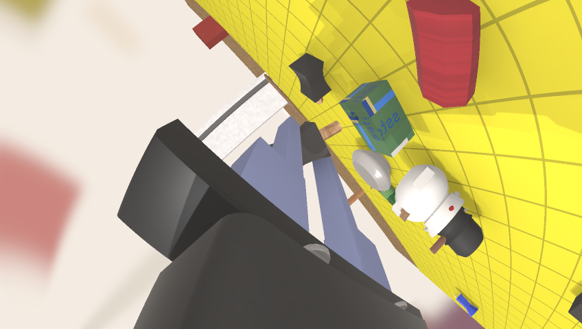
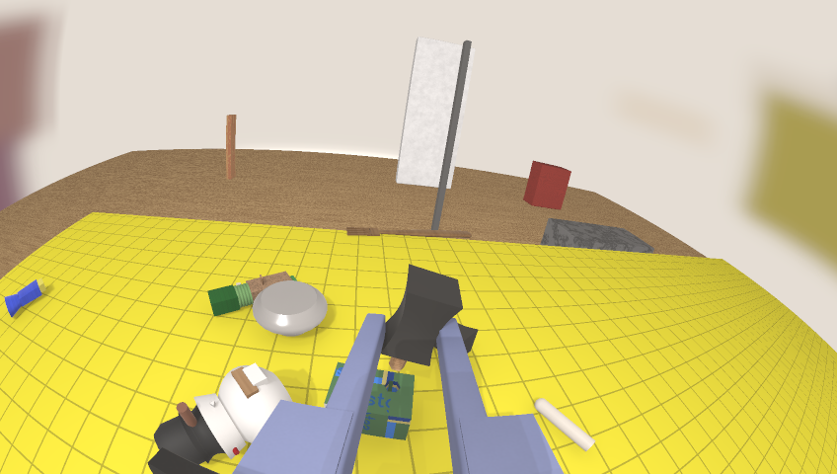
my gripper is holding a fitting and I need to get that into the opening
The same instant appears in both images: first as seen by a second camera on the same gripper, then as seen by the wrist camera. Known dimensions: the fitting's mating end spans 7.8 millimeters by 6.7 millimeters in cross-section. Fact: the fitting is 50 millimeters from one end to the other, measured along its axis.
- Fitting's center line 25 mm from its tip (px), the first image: [305, 144]
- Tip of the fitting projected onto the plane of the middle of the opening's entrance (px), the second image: [393, 378]
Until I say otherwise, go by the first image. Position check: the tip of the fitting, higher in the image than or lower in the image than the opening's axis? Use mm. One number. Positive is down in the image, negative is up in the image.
-1.9
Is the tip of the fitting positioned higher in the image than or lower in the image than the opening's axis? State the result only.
Higher
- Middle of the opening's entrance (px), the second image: [392, 386]
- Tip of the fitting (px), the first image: [339, 125]
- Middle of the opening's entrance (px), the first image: [354, 116]
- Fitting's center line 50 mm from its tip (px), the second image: [434, 285]
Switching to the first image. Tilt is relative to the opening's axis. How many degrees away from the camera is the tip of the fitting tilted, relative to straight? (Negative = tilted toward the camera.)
4°
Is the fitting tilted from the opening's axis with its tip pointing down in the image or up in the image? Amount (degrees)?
Down, 11°
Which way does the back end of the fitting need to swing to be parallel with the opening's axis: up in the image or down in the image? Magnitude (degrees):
Down, 11°
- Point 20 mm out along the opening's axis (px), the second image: [396, 360]
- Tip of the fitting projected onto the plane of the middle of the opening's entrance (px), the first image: [350, 115]
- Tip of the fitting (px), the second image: [396, 365]
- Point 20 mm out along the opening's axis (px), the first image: [331, 136]
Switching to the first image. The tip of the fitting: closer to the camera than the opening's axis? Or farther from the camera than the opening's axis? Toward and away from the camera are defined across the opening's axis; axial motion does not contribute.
Farther
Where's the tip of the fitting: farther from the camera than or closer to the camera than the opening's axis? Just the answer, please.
Farther
